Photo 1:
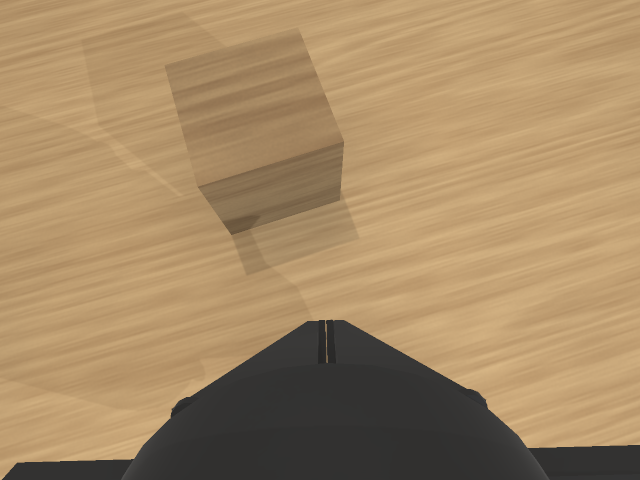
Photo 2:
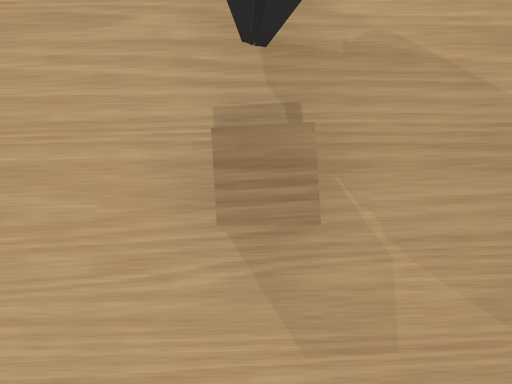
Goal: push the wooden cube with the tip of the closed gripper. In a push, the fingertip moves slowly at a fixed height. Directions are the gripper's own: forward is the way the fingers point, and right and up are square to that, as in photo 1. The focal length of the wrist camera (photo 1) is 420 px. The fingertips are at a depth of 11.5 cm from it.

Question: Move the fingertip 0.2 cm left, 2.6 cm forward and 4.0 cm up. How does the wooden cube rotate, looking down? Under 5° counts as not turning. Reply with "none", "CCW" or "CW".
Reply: CCW
